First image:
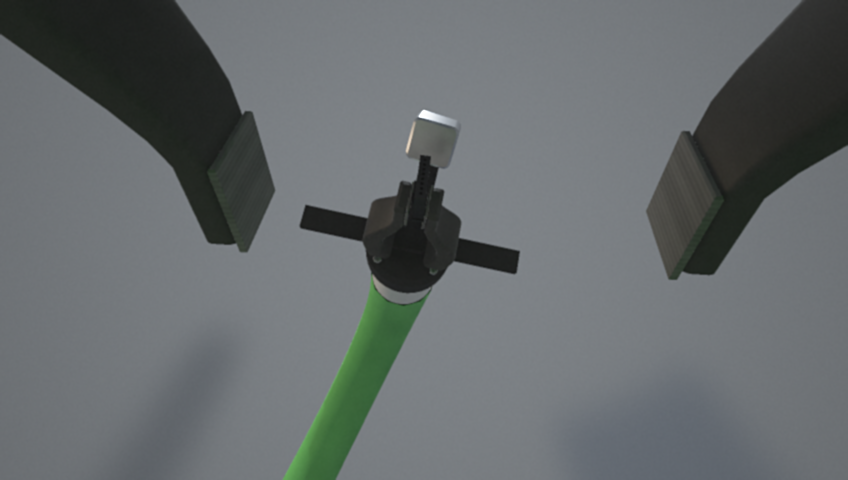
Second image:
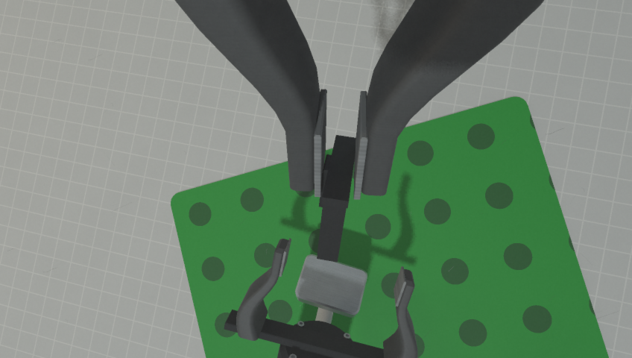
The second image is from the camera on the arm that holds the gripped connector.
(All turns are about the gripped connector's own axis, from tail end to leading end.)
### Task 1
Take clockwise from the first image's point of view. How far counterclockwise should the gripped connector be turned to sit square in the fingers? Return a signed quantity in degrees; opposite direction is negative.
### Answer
-4
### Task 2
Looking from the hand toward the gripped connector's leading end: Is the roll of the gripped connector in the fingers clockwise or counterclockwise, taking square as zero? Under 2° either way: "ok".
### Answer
clockwise
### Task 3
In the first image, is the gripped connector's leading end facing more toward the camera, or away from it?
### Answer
toward
